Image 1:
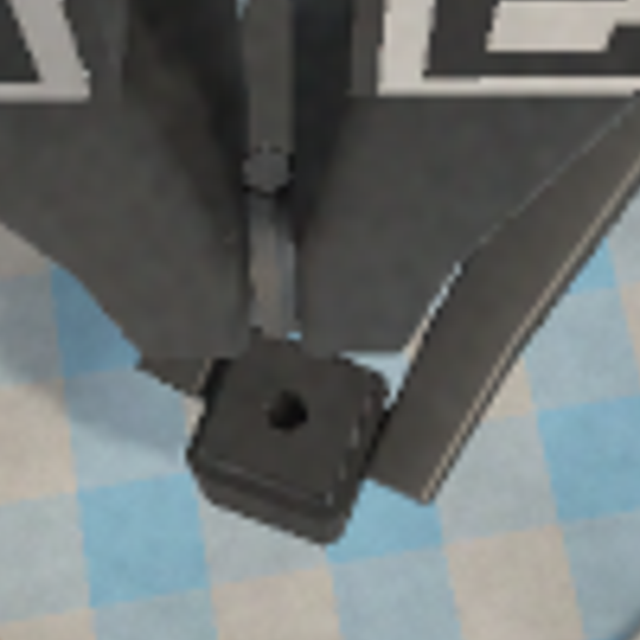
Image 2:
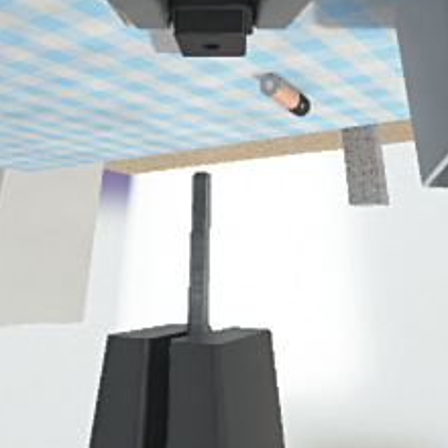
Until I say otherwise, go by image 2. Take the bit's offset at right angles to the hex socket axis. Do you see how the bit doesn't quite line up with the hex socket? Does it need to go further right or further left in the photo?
It needs to go further right.

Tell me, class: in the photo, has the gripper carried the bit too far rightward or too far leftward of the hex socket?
It has carried it too far leftward.

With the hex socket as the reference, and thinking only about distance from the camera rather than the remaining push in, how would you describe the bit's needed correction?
Further from the camera

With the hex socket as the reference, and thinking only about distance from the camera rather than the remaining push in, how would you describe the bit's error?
Closer to the camera than the target
